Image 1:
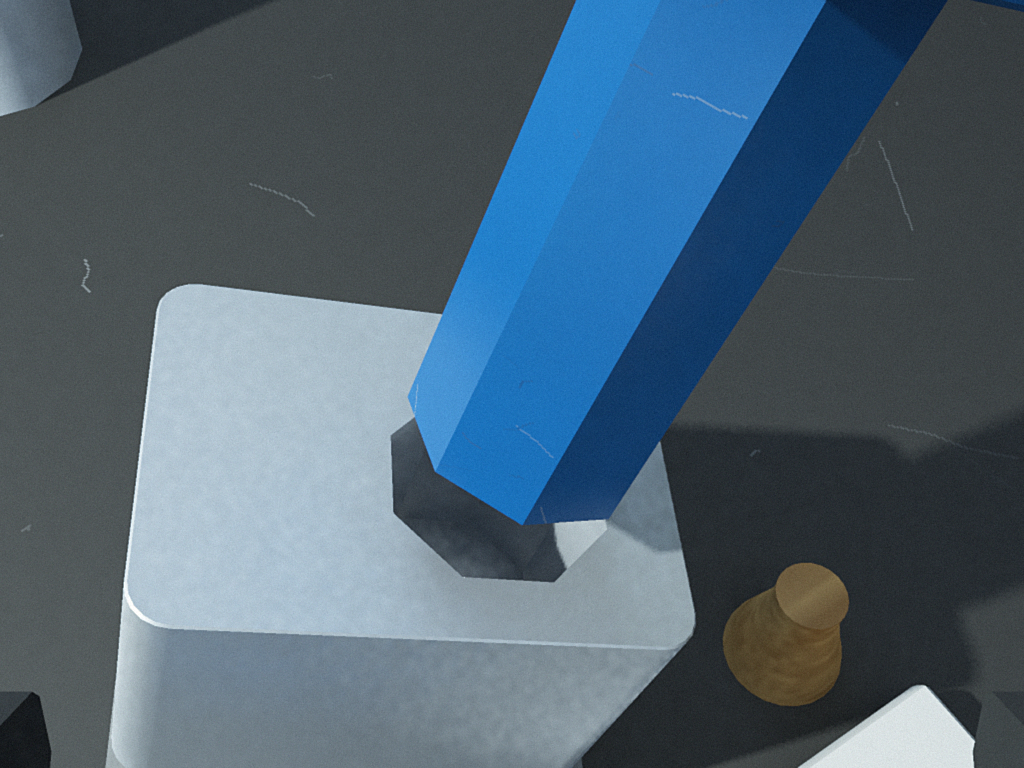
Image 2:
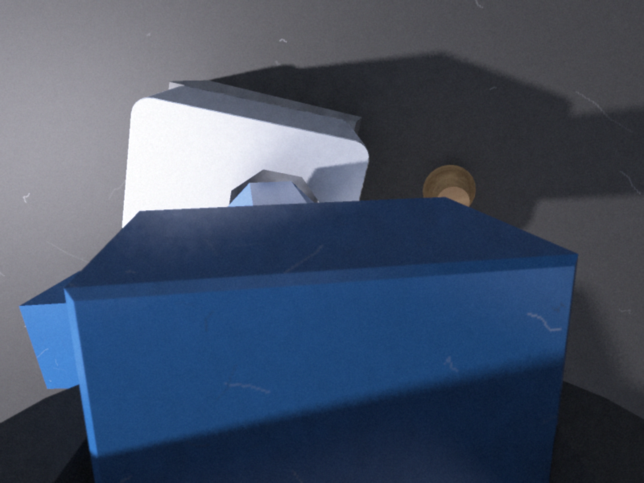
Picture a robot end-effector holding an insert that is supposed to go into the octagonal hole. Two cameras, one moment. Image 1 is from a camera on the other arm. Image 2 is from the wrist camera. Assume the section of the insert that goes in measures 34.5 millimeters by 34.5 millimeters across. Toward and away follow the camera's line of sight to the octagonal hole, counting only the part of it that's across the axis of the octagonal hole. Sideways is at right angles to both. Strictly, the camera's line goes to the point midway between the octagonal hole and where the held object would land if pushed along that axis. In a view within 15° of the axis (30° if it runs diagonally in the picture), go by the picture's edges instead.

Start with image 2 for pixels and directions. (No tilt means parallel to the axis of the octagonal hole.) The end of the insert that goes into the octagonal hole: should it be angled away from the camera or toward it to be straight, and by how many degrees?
Toward the camera, 7°
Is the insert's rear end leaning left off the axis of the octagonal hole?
no
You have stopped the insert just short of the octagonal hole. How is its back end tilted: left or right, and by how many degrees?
Right, 5°
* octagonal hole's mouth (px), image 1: (499, 482)
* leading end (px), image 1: (525, 430)
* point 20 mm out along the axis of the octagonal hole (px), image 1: (536, 409)
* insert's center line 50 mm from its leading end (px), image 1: (668, 164)
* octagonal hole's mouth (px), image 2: (274, 217)
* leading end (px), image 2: (272, 230)
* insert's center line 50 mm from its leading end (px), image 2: (285, 275)
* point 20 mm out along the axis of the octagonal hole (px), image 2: (272, 235)
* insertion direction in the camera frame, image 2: [-0.06, -0.36, 0.93]
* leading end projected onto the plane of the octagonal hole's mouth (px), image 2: (274, 217)
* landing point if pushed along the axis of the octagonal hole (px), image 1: (498, 482)
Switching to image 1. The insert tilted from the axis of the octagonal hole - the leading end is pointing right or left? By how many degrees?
left, 1°
